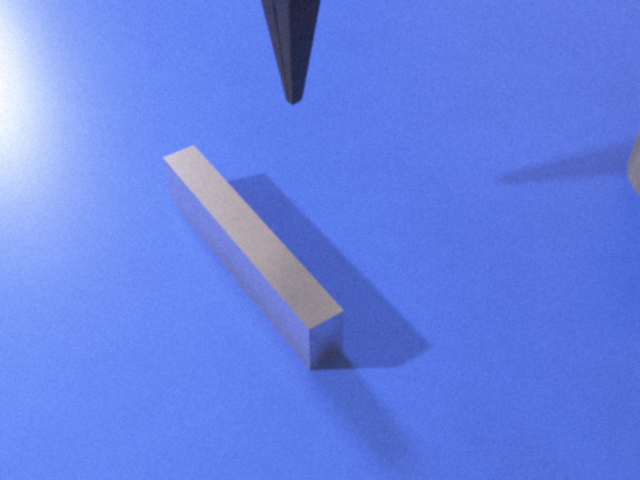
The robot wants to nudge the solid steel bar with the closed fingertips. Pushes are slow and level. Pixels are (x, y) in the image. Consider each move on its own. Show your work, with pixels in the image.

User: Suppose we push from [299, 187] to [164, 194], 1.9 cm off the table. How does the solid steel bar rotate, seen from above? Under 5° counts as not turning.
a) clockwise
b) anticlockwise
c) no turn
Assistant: Center of mass: [246, 248]
Looking along the push, its line passes 4.0 cm right of the center of mass.
Pushing on the right turns it counterclockwise.
Answer: b

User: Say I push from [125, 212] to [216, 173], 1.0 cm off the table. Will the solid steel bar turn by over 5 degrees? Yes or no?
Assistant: Center of mass: [246, 248]
Looking along the push, its line passes 6.5 cm left of the center of mass.
Pushing on the left turns it clockwise.
Answer: Yes

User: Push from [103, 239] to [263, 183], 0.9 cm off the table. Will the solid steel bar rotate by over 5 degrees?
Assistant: Center of mass: [246, 248]
Looking along the push, its line passes 4.8 cm left of the center of mass.
Pushing on the left turns it clockwise.
Answer: Yes.

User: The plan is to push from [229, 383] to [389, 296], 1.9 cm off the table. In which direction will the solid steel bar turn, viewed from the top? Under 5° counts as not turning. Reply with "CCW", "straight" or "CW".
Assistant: Center of mass: [246, 248]
Looking along the push, its line passes 6.8 cm right of the center of mass.
Pushing on the right turns it counterclockwise.
Answer: CCW

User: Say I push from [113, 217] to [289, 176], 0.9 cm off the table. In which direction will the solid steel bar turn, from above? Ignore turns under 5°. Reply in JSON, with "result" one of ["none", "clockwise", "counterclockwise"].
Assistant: Center of mass: [246, 248]
Looking along the push, its line passes 5.2 cm left of the center of mass.
Pushing on the left turns it clockwise.
Answer: {"result": "clockwise"}
